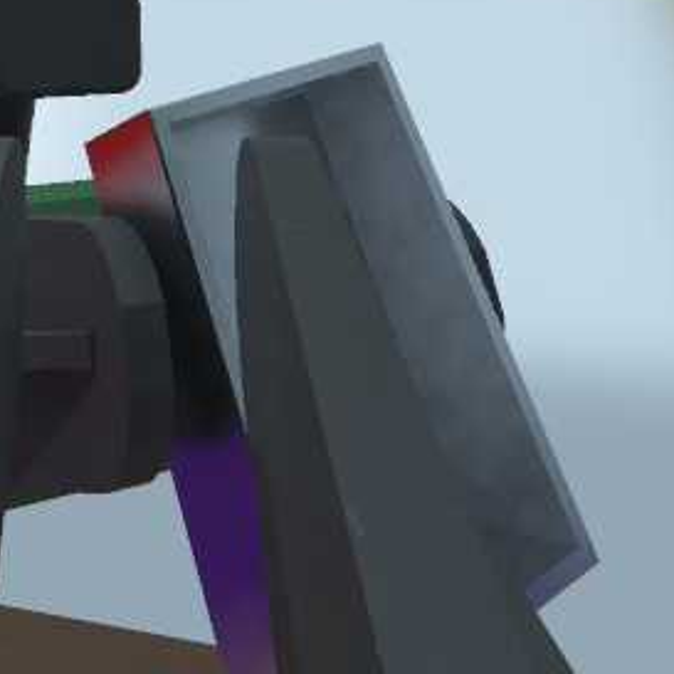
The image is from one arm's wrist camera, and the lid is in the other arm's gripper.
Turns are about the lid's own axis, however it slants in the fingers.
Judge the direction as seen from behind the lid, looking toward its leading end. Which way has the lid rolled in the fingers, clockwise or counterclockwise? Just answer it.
Clockwise

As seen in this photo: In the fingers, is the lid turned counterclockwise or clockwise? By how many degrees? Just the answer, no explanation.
Counterclockwise, 10.5°

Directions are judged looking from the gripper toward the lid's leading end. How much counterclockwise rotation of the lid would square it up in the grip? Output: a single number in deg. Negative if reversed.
10.5
